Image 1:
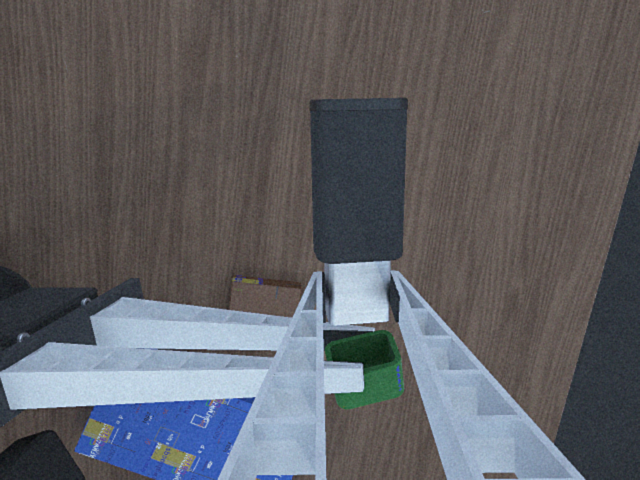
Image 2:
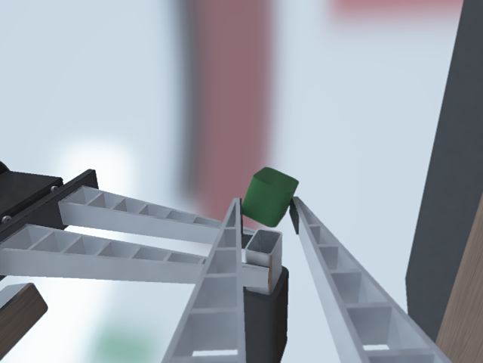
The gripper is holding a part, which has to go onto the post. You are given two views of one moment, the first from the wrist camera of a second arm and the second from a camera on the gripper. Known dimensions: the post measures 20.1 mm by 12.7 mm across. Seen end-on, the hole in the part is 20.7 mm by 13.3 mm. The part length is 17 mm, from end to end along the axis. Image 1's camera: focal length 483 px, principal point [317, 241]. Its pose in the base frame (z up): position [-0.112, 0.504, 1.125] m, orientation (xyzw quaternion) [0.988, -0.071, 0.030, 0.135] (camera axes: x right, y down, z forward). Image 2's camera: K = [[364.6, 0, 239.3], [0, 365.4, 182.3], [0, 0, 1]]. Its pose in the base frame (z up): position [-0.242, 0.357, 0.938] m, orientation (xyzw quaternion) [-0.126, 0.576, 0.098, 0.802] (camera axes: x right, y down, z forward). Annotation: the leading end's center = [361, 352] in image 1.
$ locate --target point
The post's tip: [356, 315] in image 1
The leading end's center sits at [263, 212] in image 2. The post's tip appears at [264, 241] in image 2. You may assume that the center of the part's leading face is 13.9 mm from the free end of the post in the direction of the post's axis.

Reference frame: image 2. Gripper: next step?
Swing the part's rear end 21° left and 5° to the near side, pivoting on its leading end. Shift the part 1.9 mm to the near side. Then guide it straight on.
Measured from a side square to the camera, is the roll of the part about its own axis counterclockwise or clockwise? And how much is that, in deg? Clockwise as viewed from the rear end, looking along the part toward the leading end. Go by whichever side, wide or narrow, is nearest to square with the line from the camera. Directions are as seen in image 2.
clockwise, 8°
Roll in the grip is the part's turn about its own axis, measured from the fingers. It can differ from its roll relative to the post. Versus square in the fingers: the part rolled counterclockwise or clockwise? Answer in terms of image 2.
clockwise
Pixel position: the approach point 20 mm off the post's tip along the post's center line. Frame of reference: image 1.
[356, 367]
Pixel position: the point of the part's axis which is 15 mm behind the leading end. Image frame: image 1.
[366, 380]
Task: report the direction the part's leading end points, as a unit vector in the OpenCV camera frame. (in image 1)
[-0.17, -0.80, -0.58]
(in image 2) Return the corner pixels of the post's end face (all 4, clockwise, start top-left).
[257, 227], [283, 232], [271, 256], [243, 250]
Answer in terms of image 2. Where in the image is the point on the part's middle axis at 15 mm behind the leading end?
[275, 182]
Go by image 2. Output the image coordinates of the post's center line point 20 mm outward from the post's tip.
[263, 202]
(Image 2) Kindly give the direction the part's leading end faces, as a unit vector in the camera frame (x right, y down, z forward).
[-0.33, 0.88, 0.34]
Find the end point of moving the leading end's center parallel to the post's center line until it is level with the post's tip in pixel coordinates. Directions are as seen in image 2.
[263, 238]
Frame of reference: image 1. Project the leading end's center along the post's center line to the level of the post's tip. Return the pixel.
[362, 315]
